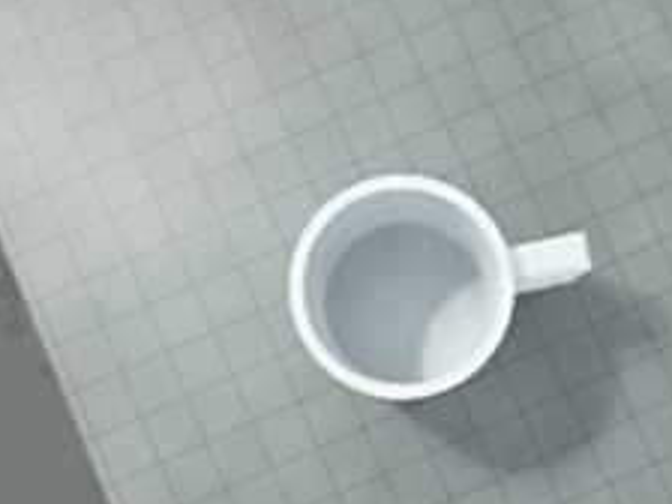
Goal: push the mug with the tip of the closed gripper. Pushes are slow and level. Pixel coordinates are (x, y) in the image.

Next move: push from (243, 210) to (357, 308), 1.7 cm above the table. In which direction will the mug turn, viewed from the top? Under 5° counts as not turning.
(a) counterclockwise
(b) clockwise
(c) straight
a
